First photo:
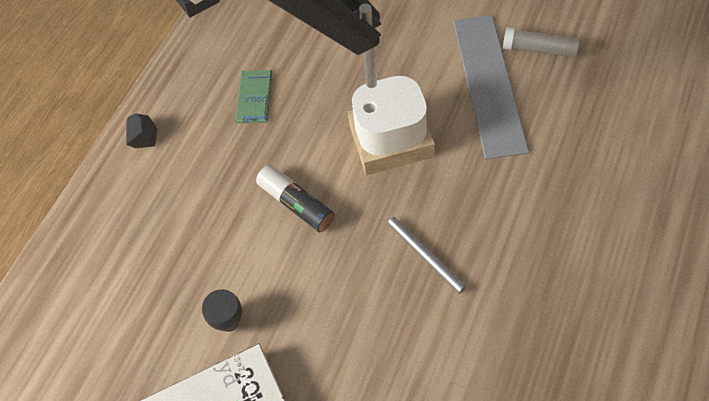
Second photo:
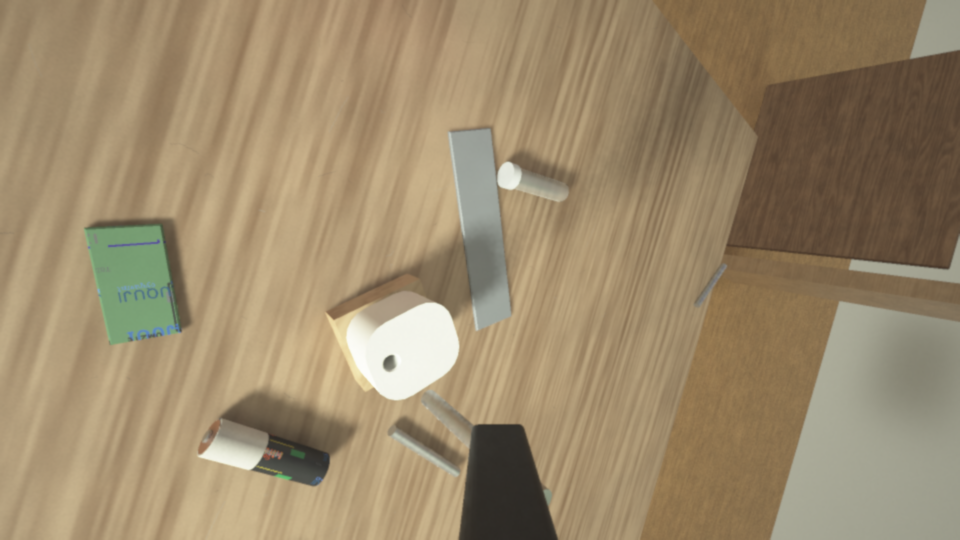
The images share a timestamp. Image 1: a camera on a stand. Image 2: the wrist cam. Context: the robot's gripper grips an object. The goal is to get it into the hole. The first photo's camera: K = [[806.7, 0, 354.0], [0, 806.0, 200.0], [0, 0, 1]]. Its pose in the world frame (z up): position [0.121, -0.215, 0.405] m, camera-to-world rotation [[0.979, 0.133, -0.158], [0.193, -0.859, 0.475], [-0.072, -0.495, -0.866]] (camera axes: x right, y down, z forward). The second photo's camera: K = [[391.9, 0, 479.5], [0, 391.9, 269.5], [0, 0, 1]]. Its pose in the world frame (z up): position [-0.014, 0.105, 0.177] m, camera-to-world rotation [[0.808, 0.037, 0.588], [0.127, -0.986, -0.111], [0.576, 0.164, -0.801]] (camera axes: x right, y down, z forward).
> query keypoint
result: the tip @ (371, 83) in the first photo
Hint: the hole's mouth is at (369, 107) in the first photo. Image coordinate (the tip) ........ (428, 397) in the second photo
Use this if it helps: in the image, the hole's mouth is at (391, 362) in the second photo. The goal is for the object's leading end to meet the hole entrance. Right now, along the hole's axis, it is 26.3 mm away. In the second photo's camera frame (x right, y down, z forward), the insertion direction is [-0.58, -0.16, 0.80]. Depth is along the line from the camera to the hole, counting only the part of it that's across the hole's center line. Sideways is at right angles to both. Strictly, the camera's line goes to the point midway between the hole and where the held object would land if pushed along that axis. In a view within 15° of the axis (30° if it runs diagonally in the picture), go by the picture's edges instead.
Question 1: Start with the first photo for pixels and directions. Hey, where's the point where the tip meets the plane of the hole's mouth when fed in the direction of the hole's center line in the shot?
(374, 112)

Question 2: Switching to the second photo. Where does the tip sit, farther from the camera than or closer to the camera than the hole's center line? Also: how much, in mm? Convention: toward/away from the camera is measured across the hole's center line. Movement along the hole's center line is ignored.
farther, 4.6 mm

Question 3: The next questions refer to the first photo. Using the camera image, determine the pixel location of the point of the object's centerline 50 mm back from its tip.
(366, 18)

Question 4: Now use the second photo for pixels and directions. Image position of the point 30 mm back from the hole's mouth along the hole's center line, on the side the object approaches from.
(426, 394)

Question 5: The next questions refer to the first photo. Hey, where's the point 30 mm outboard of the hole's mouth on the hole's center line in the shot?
(366, 73)

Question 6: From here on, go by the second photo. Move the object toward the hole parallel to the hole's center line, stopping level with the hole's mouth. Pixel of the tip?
(397, 370)

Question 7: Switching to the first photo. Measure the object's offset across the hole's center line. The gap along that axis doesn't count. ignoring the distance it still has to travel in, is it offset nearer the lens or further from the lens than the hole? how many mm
nearer the lens, 4.1 mm

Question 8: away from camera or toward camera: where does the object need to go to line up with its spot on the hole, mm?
away from camera, 4.1 mm
